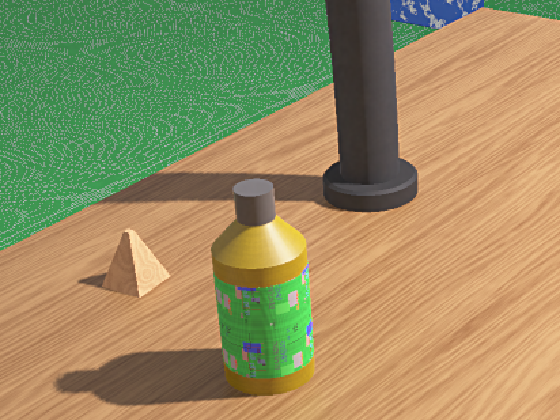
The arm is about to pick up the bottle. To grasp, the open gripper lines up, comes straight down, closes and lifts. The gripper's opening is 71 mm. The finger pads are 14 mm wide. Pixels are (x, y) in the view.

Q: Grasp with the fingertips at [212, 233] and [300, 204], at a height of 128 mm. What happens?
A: It's held firmly, and lifts cleanly.
